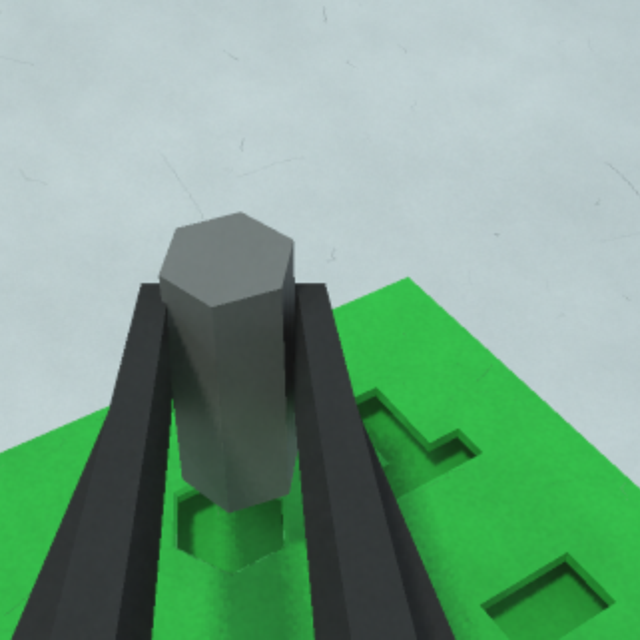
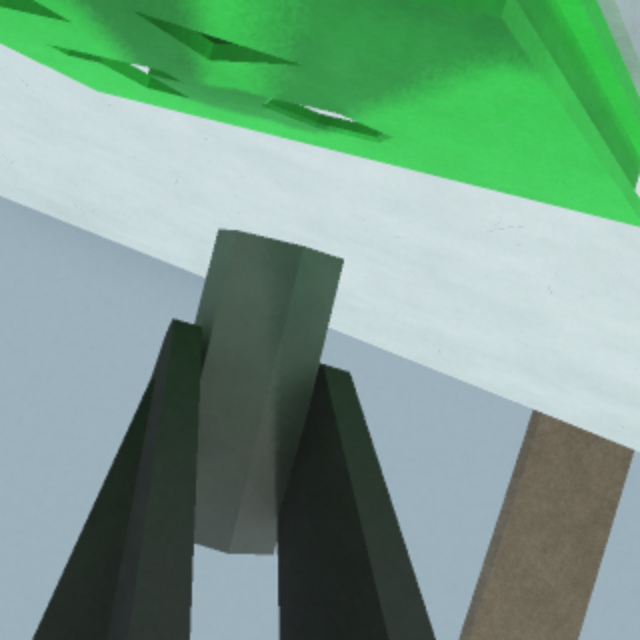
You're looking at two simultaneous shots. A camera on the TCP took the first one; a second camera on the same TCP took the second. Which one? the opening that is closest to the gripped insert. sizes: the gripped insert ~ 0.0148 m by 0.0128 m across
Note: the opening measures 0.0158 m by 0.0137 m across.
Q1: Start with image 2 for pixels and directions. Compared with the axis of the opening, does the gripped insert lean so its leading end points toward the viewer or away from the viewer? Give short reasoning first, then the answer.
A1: Leading end at (280, 243)
30 mm back along its center line: (214, 511)
If it were straight, that would be at (200, 505)
The difference has a component of 1.6 px toward the viewer
At about 1.85 px/mm, that's 1.6 / 1.85 = 0.9 mm
Its rear end leans asin(0.9 / 30) = 2° that way, so its leading end points away from the viewer
Final answer: Away
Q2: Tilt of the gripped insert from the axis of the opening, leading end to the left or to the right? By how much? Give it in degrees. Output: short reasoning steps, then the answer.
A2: Leading end at (280, 243)
30 mm back along its center line: (214, 511)
If it were straight, that would be at (200, 505)
The difference has a component of 14.8 px to the right
At about 9.16 px/mm, that's 14.8 / 9.16 = 1.6 mm
Its rear end leans asin(1.6 / 30) = 3° that way, so its leading end points to the left
Final answer: Left, 3°
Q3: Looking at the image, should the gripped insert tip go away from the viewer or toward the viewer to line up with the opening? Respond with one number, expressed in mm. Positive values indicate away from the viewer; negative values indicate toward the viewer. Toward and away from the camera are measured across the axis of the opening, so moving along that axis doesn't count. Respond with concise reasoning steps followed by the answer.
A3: Image 2: leading end at (280, 243), opening at (325, 121)
Image 1: leading end at (241, 461), opening at (230, 518)
Let g be the gap along the axis, d the offset away from image 2's camera, and s the offset to the right in image 2
s ≈ -0.9 mm
In image 2 it looks 14.6 mm out along the axis: 0.99 g + 0.13 d = 14.6
In image 1 it looks 6.4 mm out along the axis: 0.62 g + 0.78 d - 0.1 s = 6.4
Solving: g = 15.3 mm, d = -4.1 mm
Final answer: 4.1
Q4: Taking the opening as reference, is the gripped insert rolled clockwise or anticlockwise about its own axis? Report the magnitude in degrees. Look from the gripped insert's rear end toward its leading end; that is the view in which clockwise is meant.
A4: Clockwise, 13°
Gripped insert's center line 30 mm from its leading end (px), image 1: (228, 275)
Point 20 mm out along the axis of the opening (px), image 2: (275, 286)
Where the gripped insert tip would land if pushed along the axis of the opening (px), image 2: (319, 114)
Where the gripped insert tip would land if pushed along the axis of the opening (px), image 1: (240, 543)
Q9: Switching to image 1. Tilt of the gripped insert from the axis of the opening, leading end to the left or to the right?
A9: Right
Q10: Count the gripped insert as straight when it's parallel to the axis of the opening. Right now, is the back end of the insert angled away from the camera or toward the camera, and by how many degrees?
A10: Toward the camera, 2 degrees
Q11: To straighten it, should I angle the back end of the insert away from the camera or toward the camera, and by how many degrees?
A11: Away from the camera, 2 degrees
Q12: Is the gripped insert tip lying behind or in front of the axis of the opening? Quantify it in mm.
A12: In front, 3.8 mm
